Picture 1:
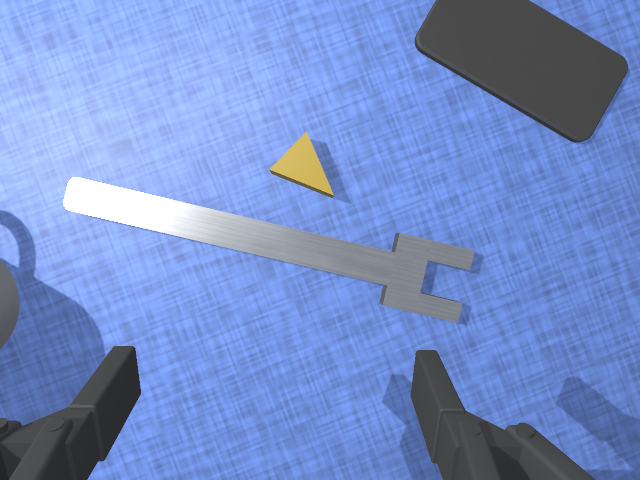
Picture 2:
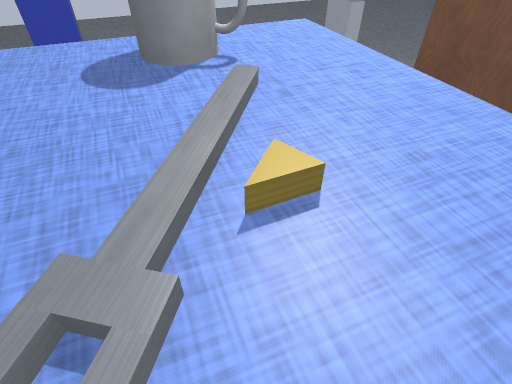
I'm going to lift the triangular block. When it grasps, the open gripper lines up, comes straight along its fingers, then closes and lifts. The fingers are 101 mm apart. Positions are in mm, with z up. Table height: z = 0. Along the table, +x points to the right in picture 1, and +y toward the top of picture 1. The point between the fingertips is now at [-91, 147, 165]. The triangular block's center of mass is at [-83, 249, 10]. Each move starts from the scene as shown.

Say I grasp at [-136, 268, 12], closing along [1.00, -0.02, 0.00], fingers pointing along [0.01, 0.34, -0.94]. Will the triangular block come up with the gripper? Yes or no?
No

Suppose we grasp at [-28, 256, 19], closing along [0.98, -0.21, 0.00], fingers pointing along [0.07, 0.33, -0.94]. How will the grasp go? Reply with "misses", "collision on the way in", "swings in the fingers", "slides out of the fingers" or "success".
collision on the way in

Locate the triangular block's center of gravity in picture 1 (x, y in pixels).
[303, 167]
